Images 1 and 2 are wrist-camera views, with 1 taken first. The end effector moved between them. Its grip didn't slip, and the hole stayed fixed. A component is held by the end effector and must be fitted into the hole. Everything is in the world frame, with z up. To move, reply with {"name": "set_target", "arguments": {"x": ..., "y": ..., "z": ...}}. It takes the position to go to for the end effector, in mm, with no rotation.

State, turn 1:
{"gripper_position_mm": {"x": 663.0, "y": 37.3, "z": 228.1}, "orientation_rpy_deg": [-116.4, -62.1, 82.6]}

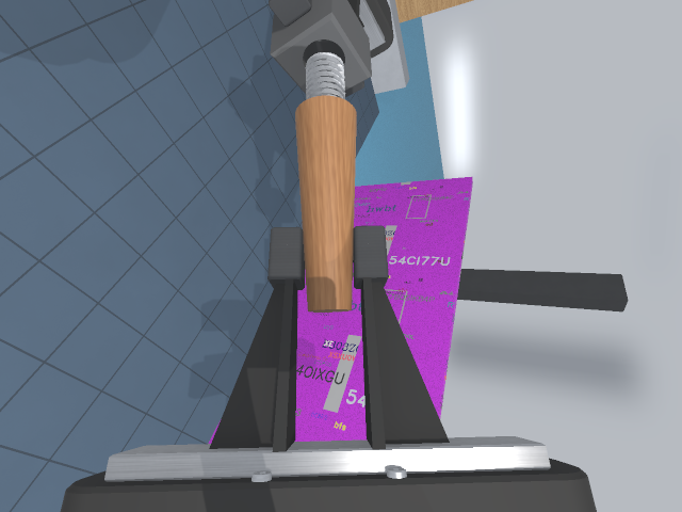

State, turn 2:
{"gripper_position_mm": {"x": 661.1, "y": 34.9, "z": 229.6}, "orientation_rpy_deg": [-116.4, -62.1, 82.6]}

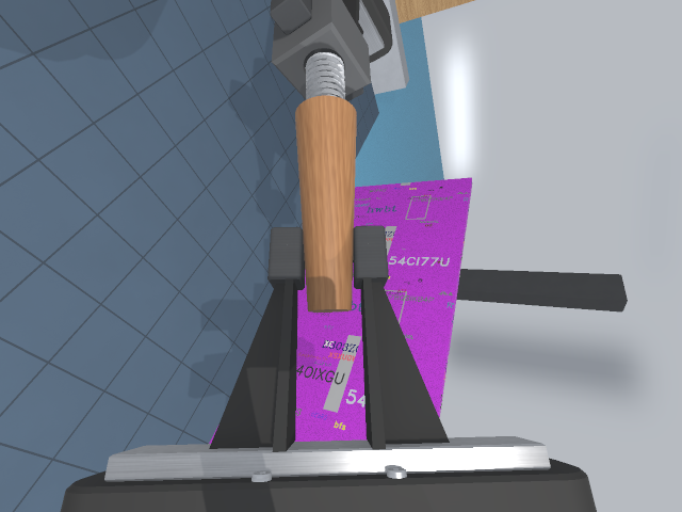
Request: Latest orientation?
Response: [-116.4, -62.1, 82.6]
